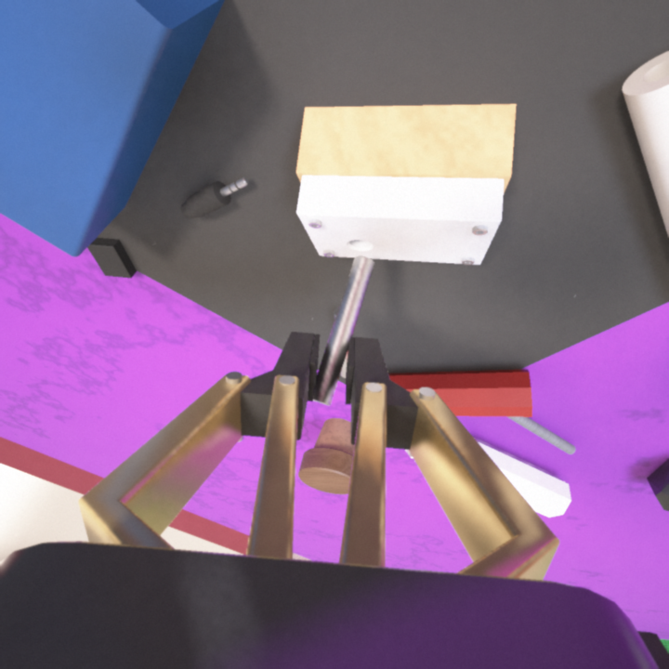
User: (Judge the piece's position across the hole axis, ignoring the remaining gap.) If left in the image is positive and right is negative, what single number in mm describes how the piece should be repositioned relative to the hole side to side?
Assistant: +2.7 mm
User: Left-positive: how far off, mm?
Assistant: -2.7 mm
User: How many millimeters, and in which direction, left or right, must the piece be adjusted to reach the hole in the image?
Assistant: 2.7 mm, left
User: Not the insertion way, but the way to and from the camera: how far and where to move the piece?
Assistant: 4.3 mm farther from the camera
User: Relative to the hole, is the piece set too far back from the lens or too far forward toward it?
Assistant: Too far forward toward the lens, 4.3 mm.
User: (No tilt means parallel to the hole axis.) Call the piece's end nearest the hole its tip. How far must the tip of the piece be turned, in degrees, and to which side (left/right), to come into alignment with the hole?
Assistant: 10.3 degrees, left
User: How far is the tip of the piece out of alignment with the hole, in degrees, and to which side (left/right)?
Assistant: 10.3 degrees, right
